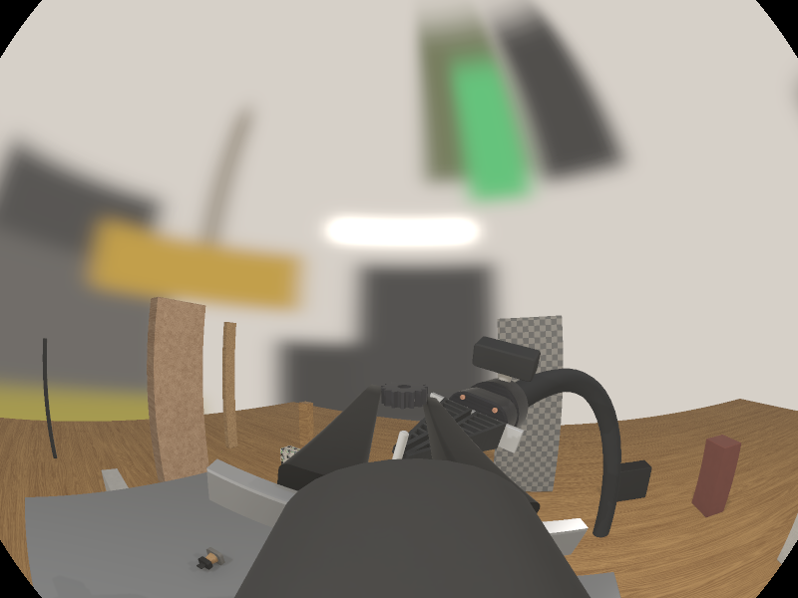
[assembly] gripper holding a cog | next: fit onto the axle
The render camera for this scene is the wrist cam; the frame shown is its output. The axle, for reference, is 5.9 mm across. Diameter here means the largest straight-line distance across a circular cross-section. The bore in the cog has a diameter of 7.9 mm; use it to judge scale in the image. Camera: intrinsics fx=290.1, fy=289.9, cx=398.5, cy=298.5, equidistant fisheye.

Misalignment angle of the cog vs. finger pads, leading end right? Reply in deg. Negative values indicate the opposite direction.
13
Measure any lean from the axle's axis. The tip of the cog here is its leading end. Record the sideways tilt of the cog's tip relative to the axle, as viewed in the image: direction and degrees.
Right, 13°
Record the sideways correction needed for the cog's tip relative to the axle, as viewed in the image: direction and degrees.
Left, 13°
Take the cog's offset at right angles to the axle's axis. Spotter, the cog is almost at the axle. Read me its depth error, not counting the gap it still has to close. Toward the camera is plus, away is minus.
+6 mm
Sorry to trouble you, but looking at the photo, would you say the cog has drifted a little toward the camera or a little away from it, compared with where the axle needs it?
toward
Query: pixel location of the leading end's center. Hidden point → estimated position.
(404, 401)
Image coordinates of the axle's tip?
(404, 431)
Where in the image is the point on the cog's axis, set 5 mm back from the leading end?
(404, 393)
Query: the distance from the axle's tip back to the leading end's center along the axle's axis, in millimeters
22 mm
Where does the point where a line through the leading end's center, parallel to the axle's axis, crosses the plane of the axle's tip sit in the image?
(395, 434)
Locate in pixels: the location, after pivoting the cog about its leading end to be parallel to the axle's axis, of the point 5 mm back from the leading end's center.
(406, 393)
